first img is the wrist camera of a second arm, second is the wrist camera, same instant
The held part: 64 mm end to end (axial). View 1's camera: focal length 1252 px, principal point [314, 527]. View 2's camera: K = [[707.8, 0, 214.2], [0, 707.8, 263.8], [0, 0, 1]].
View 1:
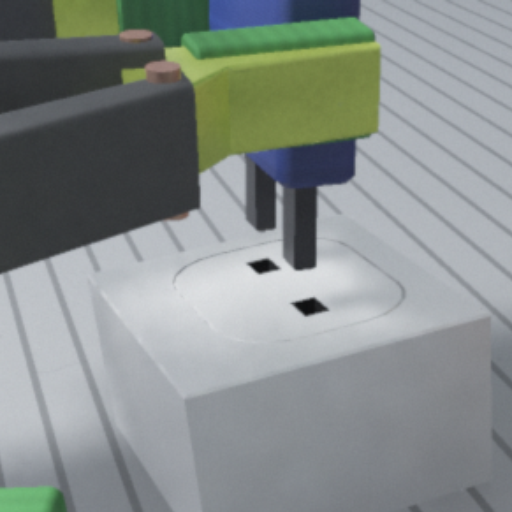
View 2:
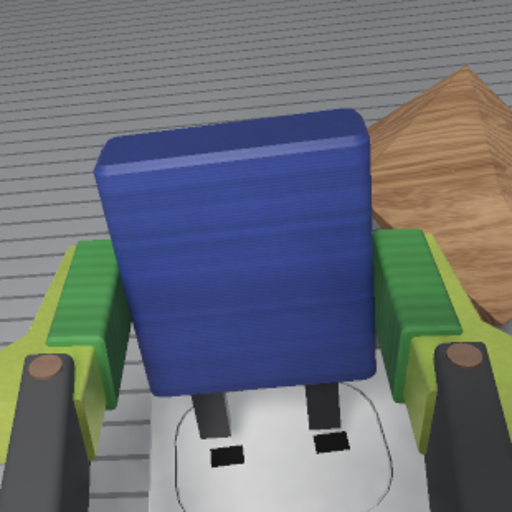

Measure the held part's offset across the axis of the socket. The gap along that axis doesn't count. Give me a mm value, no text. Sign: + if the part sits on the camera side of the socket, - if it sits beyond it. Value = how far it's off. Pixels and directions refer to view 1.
-1.2
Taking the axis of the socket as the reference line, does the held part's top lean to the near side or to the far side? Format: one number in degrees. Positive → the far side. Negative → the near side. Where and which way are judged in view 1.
+2
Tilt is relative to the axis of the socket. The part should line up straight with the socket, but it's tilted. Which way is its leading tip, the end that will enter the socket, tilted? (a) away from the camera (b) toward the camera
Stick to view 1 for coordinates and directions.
b
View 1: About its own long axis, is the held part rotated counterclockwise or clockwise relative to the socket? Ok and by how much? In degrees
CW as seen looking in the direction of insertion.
Clockwise, 4°
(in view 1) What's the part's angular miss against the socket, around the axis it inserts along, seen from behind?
4 degrees clockwise
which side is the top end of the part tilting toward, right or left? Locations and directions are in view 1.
right
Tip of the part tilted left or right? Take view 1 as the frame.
Left
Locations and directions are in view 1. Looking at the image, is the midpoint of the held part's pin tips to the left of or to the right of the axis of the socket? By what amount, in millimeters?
Left, 0.4 mm
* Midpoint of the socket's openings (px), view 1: [285, 285]
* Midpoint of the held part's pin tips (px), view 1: [279, 245]
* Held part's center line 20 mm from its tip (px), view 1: [279, 131]
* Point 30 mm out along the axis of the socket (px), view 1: [268, 118]
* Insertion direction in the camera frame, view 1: [0.08, 0.83, 0.56]
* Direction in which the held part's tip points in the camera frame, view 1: [-0.01, 0.85, 0.52]
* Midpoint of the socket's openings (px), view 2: [279, 449]
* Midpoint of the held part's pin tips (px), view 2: [270, 428]
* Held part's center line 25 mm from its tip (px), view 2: [256, 332]
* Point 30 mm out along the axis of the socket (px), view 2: [266, 350]
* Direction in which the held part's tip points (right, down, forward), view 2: [0.14, 0.83, 0.54]
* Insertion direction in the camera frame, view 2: [0.14, 0.77, 0.63]
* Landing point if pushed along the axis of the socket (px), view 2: [273, 449]
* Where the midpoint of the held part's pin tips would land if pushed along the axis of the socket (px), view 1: [283, 283]
